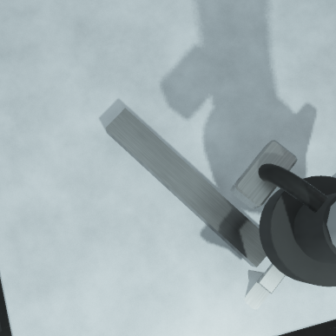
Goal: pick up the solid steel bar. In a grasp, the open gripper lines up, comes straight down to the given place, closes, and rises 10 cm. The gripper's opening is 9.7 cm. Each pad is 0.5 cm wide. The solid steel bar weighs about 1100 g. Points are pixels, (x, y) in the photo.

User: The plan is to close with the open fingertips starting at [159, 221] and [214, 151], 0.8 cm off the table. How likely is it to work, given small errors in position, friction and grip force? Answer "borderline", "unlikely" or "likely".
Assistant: likely
